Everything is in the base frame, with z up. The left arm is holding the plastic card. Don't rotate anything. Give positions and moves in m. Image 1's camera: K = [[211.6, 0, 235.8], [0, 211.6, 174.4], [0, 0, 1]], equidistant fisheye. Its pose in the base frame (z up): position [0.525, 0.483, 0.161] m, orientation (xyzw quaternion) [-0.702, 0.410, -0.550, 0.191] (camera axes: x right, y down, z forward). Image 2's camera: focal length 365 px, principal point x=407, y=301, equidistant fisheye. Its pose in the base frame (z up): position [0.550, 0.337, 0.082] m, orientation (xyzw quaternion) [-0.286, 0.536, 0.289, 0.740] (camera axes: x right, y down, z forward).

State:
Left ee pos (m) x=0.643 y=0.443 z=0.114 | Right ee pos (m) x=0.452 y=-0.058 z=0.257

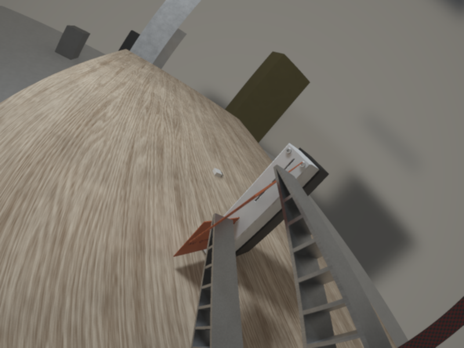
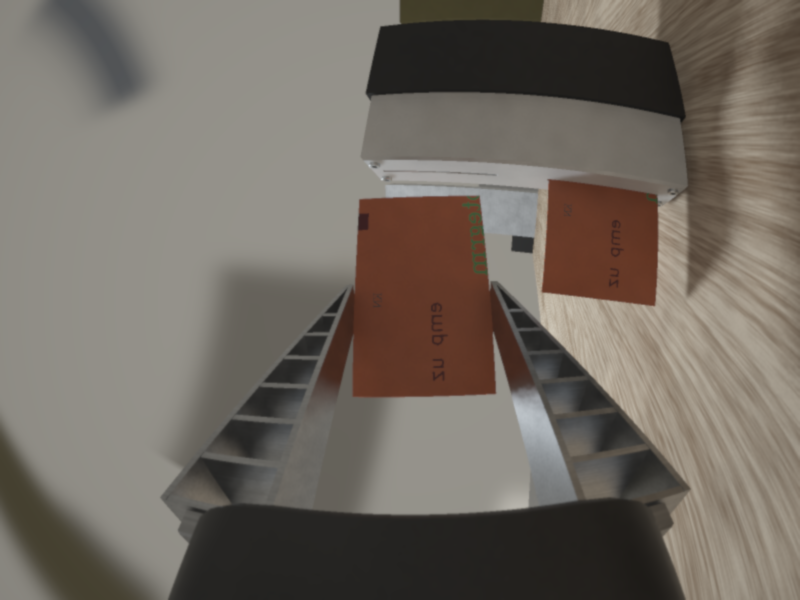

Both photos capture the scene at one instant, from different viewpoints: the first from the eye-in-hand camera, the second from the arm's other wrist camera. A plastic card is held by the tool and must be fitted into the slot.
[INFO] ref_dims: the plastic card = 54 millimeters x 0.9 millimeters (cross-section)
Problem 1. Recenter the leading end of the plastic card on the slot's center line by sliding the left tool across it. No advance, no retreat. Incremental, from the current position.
x=0.005 y=0.006 z=-0.006
